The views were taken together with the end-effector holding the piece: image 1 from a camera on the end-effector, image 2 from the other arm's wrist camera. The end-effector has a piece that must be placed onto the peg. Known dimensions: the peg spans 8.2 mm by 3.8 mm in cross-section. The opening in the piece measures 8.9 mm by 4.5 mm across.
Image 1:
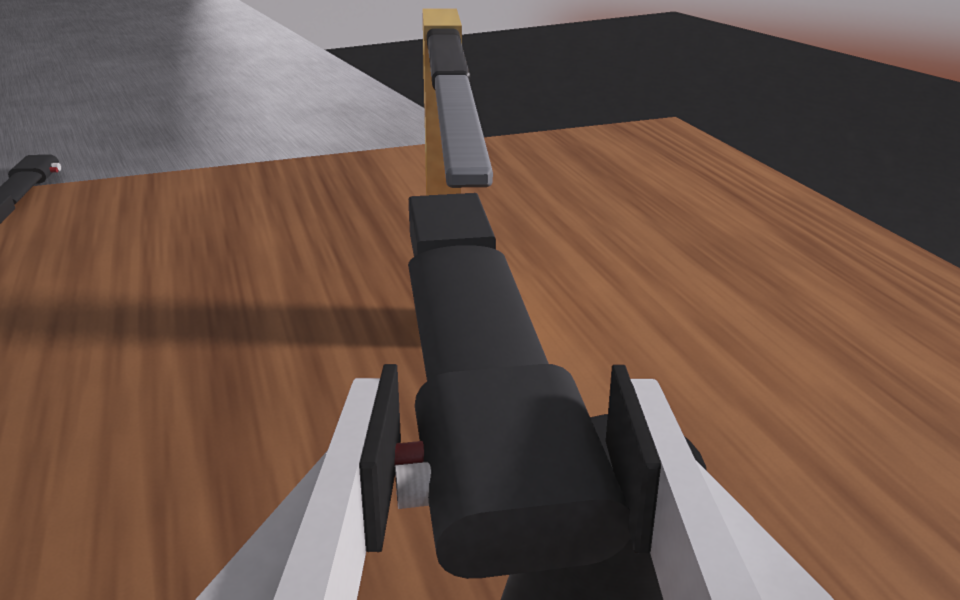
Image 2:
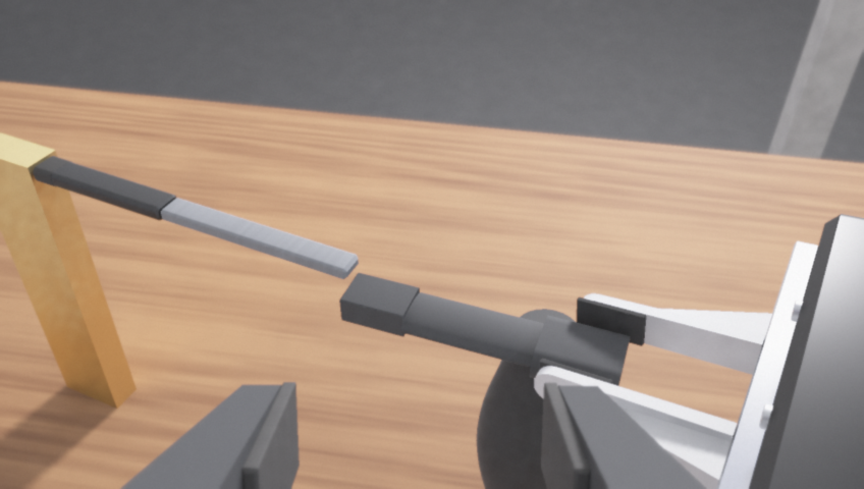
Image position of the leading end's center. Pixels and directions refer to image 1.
x=443, y=214
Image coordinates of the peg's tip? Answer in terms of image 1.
x=469, y=179
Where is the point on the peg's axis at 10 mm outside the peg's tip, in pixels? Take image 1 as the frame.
x=474, y=202
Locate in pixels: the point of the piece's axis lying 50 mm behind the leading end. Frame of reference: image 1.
x=491, y=380
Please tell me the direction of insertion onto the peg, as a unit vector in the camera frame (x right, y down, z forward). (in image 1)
[-0.08, -0.52, 0.85]
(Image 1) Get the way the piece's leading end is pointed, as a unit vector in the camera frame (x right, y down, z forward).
[-0.16, -0.50, 0.85]
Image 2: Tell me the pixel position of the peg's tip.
x=352, y=267
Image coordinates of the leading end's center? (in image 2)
x=349, y=295
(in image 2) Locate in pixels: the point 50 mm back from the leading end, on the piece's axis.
x=525, y=342
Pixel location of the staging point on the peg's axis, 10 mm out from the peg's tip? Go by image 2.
x=385, y=278
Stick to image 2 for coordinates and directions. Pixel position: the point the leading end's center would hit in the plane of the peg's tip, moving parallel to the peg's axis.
x=345, y=294
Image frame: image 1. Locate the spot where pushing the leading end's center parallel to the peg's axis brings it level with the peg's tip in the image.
x=443, y=211
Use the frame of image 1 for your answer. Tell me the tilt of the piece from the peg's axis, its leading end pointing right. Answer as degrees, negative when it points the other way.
-4
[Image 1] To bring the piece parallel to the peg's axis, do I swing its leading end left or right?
right
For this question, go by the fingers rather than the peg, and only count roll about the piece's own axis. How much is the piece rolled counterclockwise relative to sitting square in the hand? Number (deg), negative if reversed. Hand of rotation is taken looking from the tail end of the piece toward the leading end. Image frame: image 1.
0
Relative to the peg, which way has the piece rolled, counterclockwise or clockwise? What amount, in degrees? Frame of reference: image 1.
counterclockwise, 1 deg
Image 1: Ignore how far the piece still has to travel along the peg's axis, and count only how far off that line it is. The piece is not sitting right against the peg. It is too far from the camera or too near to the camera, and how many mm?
Too far from the camera, by 5.3 mm.
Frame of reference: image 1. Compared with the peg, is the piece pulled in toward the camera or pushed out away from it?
Pushed out
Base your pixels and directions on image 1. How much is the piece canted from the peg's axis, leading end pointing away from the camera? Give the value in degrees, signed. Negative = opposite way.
0
